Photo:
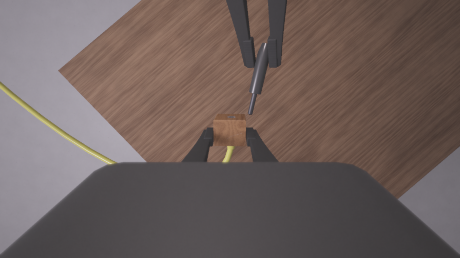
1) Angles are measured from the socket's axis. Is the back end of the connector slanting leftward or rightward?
It slants rightward.

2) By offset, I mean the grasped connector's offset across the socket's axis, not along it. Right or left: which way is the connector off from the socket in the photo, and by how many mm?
Right, 14.8 mm
